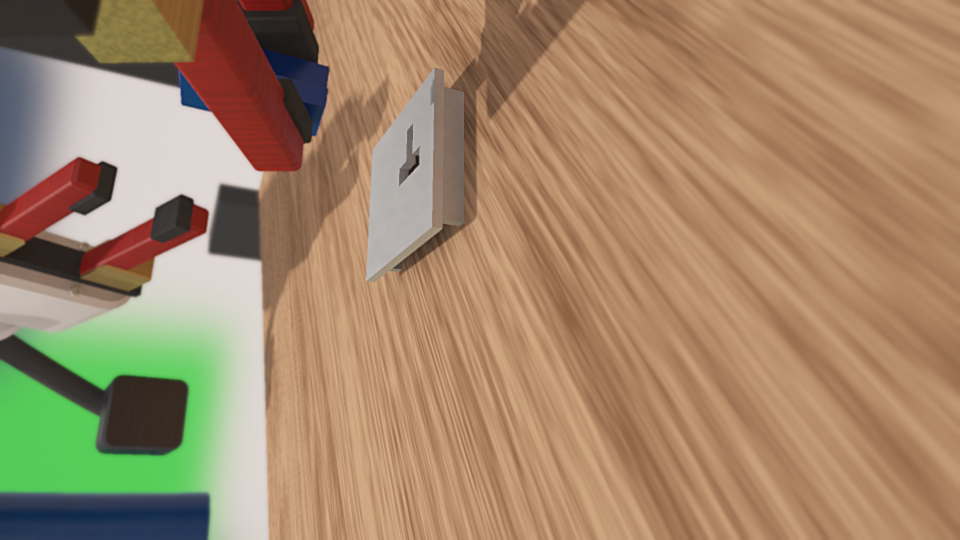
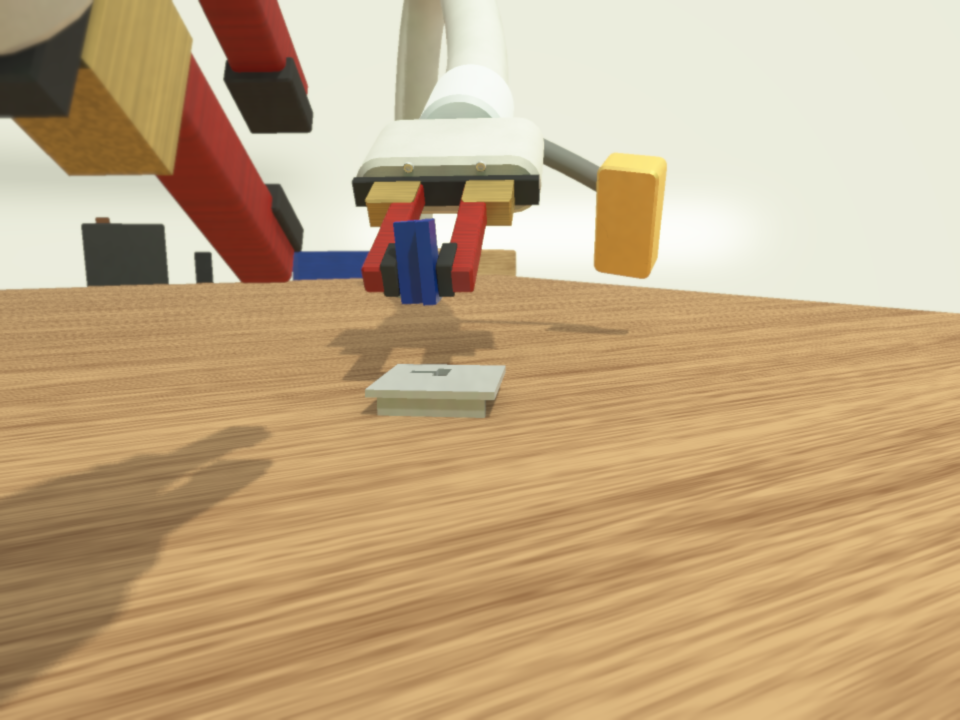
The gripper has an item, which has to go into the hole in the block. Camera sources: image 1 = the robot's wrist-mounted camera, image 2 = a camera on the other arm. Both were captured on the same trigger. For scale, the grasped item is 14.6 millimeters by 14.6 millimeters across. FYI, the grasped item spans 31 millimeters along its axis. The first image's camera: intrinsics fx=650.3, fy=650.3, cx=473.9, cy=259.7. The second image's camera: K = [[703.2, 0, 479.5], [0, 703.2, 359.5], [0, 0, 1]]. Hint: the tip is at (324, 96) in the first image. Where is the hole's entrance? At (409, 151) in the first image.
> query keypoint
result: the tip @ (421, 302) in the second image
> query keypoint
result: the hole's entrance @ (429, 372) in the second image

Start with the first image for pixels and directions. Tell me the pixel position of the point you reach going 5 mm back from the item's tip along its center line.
(303, 91)
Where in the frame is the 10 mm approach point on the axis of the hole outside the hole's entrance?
(373, 143)
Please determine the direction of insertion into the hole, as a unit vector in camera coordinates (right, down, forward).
[0.89, 0.14, 0.43]
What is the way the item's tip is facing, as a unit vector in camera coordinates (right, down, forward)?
[0.93, 0.17, 0.33]
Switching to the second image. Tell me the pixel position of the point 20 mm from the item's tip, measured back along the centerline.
(415, 250)
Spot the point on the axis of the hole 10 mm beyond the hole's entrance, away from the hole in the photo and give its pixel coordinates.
(429, 346)
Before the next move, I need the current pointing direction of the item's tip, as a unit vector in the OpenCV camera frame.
[0.08, 0.97, 0.25]
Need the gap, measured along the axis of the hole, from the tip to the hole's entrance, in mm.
25.6
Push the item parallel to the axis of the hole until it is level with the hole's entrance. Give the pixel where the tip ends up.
(422, 367)
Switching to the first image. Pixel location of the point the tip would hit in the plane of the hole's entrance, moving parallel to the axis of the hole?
(422, 121)
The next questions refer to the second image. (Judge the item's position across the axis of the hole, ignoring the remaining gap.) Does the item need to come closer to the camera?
Yes.
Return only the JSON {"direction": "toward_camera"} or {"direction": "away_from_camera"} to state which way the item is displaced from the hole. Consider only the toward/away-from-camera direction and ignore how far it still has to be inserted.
{"direction": "away_from_camera"}
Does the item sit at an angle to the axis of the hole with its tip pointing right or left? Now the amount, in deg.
5 degrees right
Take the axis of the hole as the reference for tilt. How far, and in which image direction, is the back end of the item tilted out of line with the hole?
5° to the left
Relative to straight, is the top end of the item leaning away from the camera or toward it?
It leans 4 degrees toward the camera.
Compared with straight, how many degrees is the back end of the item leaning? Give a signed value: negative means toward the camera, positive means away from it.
-4°
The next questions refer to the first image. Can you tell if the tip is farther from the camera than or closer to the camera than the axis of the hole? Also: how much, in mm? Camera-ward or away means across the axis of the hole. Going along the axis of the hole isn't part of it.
5.1 mm closer
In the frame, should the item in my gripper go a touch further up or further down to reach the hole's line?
down
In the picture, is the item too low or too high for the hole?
It's too high in the picture.
